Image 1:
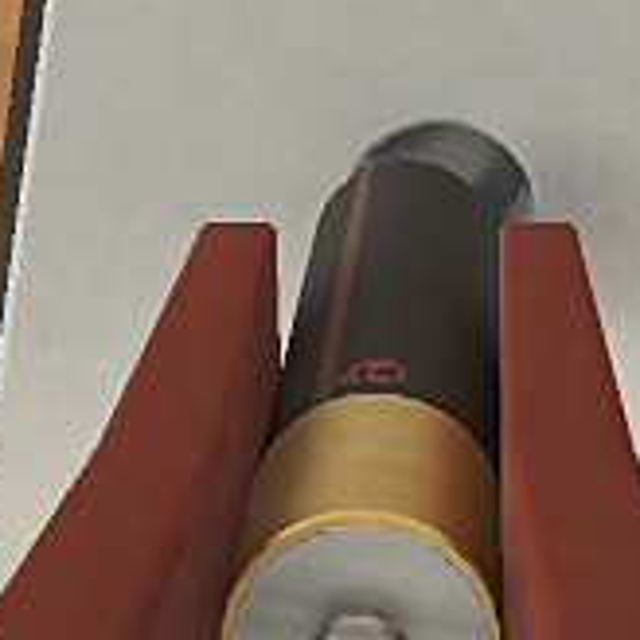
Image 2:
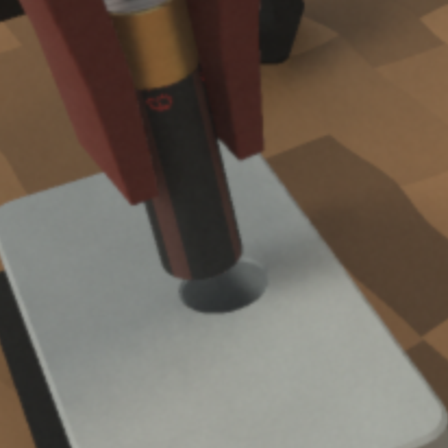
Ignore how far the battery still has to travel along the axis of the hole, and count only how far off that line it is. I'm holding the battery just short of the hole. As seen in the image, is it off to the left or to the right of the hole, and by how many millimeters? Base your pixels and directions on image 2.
To the left, 2 mm
